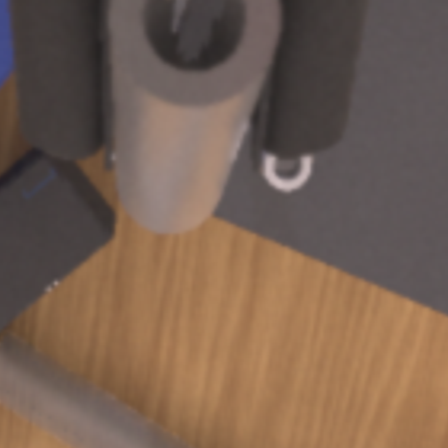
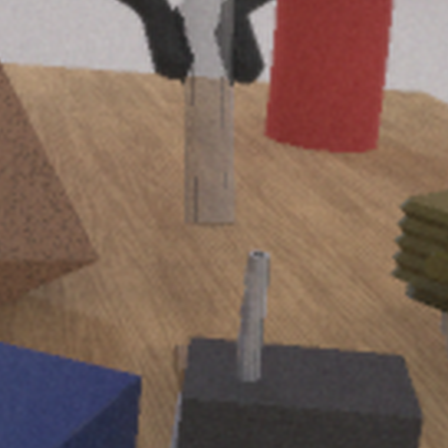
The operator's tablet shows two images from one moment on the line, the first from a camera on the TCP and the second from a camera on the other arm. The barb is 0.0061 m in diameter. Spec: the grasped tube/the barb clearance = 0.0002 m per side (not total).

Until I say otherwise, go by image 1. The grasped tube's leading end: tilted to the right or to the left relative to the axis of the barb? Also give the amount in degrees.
1° left

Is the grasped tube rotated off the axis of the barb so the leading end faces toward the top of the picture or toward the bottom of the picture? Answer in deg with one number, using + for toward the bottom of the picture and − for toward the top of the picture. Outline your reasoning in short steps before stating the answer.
Leading end at (169, 179)
50 mm back along its center line: (192, 35)
If it were straight, that would be at (169, 331)
The difference has a component of 284.4 px toward the top of the picture
At about 15.3 px/mm, that's 284.4 / 15.3 = 18.6 mm
Its tail end leans asin(18.6 / 50) = 22° that way, so its leading end points toward the bottom of the picture
=> 22
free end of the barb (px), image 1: (287, 166)
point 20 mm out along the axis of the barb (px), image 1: (303, 210)
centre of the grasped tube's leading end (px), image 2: (210, 225)
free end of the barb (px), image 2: (259, 254)
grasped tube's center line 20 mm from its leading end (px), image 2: (209, 132)
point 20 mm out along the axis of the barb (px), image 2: (269, 166)
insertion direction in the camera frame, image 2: [-0.12, 0.97, 0.22]
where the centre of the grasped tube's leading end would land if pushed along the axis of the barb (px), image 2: (207, 255)
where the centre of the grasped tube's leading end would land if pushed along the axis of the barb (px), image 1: (169, 164)
